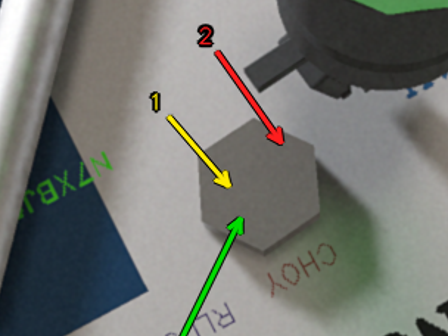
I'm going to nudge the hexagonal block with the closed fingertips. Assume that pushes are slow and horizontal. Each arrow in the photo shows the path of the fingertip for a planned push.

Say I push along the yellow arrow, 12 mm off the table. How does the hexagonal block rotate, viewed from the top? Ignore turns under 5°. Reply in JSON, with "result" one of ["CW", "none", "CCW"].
{"result": "CCW"}
